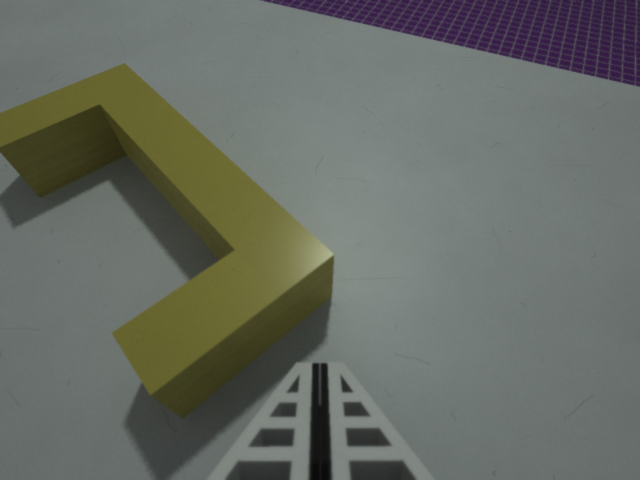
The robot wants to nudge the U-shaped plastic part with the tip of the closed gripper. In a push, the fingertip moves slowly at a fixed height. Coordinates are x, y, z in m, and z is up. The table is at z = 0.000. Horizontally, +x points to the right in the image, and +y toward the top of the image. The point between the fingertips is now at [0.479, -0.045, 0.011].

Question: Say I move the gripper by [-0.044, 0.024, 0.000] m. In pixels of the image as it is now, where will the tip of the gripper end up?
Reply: [184, 298]

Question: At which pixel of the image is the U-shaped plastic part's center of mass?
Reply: [168, 193]

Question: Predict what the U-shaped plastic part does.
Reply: It slides, and turns clockwise by about 10° (seen from above).

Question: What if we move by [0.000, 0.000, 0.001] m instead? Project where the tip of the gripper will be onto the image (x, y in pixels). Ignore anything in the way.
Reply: [319, 370]

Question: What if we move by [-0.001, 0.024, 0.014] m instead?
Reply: [317, 278]
